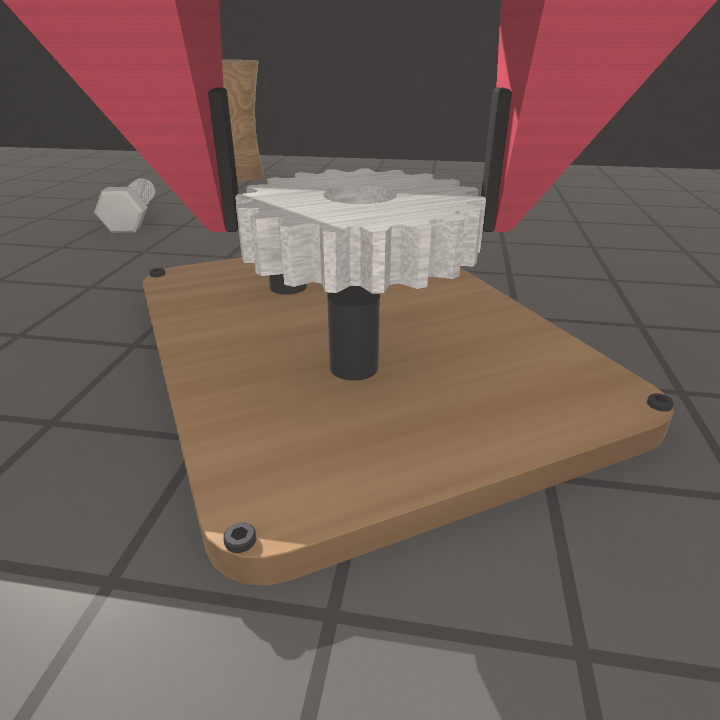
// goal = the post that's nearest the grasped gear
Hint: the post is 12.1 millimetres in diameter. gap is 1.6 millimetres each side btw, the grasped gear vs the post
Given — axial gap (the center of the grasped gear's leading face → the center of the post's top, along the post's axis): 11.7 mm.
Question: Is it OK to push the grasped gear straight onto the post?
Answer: Not yet. Move the grasped gear 2 mm to the left. Then guide it straight on.
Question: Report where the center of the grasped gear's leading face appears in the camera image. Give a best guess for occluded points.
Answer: (360, 245)
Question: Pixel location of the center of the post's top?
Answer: (353, 295)
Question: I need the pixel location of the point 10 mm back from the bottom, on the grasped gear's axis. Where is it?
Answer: (360, 199)
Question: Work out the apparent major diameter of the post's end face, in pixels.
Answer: 53
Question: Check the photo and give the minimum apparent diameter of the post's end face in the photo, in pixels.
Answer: 22
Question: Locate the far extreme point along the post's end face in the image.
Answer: (353, 284)
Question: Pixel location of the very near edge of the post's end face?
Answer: (353, 306)
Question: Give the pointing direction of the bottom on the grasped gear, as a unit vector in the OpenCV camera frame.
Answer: [0.00, 0.86, 0.51]
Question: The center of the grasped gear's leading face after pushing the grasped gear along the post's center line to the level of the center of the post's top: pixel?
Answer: (360, 295)
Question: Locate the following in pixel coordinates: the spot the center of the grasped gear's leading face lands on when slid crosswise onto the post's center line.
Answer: (353, 245)
